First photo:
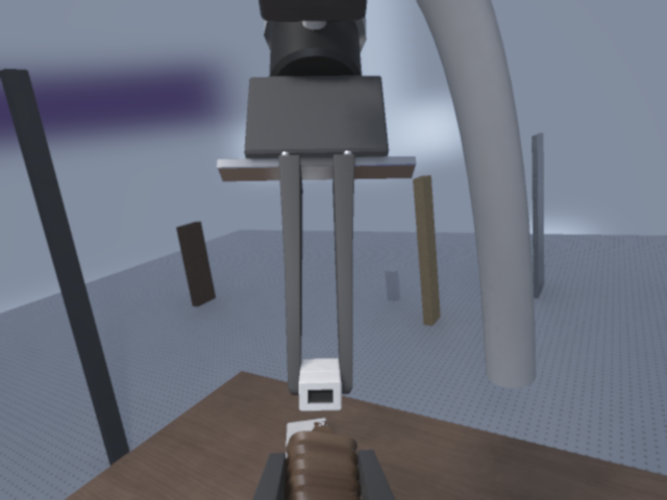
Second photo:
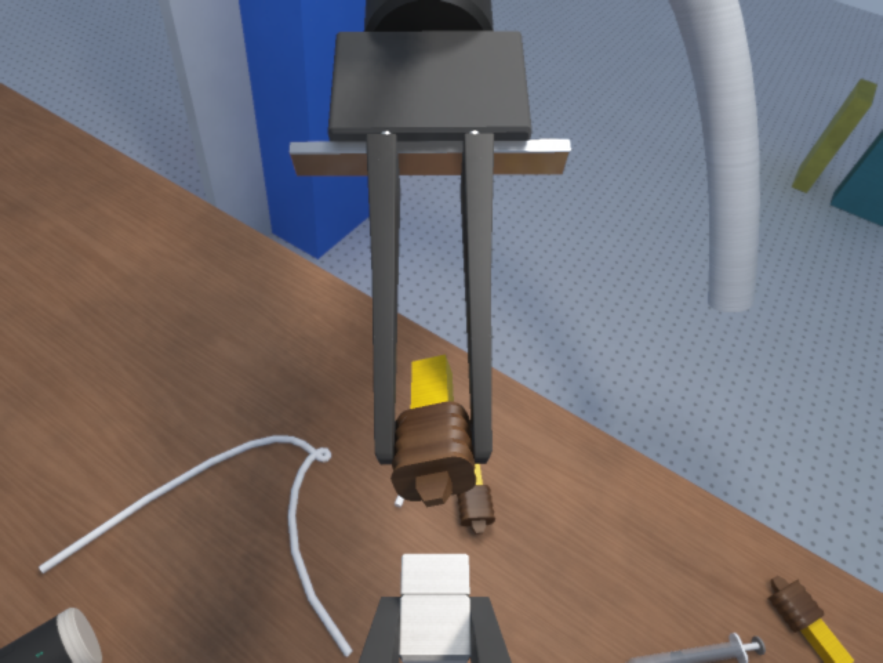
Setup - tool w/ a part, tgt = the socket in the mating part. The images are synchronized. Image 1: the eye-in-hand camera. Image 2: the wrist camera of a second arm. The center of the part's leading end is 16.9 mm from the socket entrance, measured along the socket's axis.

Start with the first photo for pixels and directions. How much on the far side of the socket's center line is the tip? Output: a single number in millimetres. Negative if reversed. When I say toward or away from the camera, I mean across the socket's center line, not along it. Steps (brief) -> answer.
The first photo: tip at (321, 428), socket at (320, 396)
The second photo: tip at (434, 502), socket at (435, 560)
Let g be the gap along the axis, d the offset away from the first photo's camera, and s the offset to the right in the first photo
s ≈ 0.3 mm
In the first photo it looks 11.6 mm out along the axis: 0.47 g + 0.88 d = 11.6
In the second photo it looks 15.6 mm out along the axis: 0.98 g - 0.22 d = 15.6
Solving: g = 16.9 mm, d = 4.2 mm
=> 4.2
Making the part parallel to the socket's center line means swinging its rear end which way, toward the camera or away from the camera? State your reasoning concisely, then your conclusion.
If it were straight, the part would be seen about 32° from end-on
It's seen about 52° from end-on
Its rear end leans 52 - 32 = 20° away from the camera, so its tip points toward the camera
=> Toward
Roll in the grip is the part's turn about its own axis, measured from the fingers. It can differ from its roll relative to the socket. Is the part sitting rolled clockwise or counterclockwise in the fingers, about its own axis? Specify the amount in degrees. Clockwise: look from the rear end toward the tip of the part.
Clockwise, 15°
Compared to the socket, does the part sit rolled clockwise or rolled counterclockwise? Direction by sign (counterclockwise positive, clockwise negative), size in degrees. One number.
-15
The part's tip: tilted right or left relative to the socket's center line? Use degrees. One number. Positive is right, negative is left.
-1
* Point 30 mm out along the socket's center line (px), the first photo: (320, 439)
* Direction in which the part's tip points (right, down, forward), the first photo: [-0.03, -0.49, 0.87]
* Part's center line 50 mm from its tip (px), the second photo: (432, 388)
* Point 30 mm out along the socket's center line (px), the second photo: (435, 454)
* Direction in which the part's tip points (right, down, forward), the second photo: [0.01, 0.57, -0.82]
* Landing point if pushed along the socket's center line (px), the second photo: (434, 563)
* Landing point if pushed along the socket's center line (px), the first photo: (321, 405)
